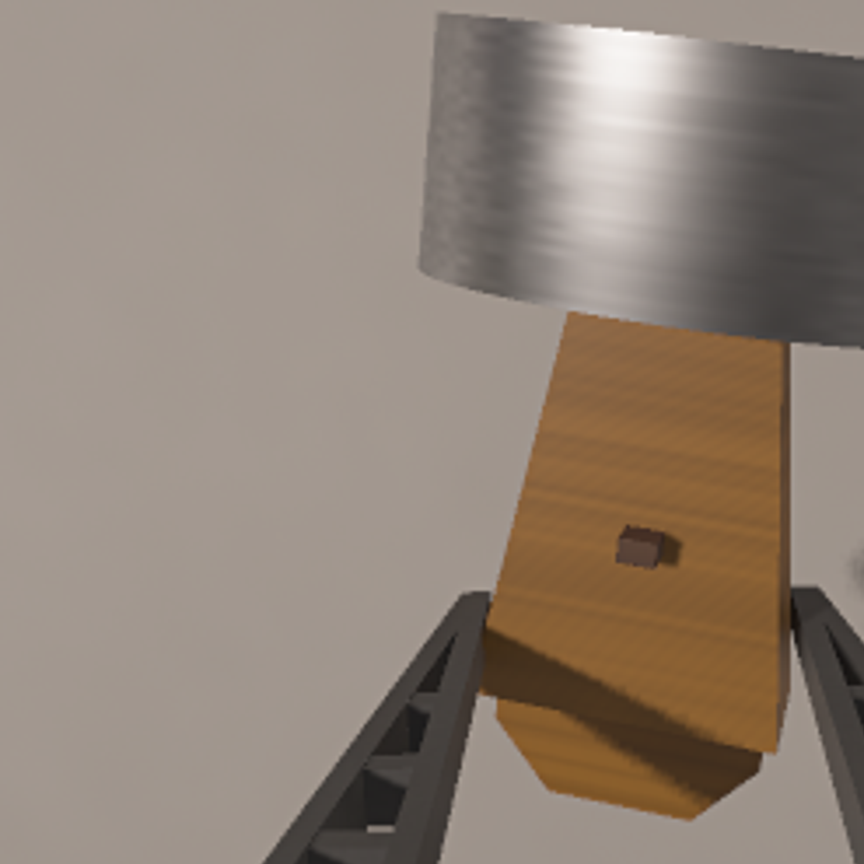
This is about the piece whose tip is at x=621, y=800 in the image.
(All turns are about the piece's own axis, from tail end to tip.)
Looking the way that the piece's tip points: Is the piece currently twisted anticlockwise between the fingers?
no

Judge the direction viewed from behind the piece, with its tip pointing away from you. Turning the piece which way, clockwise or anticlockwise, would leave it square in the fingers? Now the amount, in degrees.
12° anticlockwise
